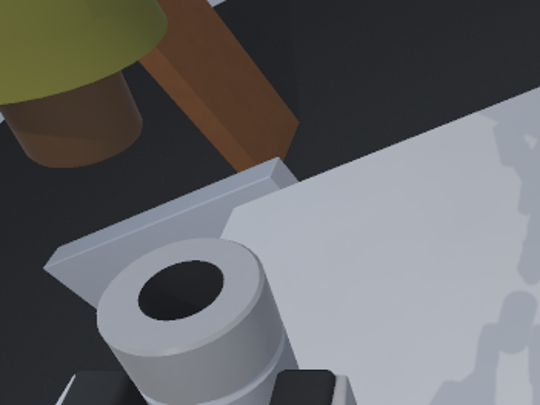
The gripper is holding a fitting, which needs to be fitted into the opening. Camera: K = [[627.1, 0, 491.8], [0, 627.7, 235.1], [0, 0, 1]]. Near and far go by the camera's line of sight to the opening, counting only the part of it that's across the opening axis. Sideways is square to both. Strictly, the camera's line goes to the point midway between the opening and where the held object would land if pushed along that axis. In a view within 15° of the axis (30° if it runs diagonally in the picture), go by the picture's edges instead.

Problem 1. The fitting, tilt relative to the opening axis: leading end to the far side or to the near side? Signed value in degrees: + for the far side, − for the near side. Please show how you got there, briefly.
If it were straight, the fitting would be seen about 62° from end-on
It's seen about 62° from end-on
Its tail end leans 62 - 62 = 0°
Answer: 0

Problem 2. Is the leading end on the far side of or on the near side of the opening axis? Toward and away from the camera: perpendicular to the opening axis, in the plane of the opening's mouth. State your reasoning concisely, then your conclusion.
Leading end at (87, 137), opening at (181, 289)
Gap along the axis ≈ 20.2 mm
Pushed straight in, it lands at (179, 314)
Its miss has a component of 22.3 px to the near side
Scale that way ≈ 6.96 px/mm
Offset = 22.3 / 6.96 = 3.2 mm
Answer: near side

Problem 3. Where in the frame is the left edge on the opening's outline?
(139, 307)

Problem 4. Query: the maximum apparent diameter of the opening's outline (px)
90 px

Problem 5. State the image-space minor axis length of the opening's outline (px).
54 px

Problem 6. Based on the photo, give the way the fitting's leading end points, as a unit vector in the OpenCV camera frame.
[0.00, 0.73, 0.68]

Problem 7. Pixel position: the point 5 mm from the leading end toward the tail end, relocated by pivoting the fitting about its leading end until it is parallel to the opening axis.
(55, 76)
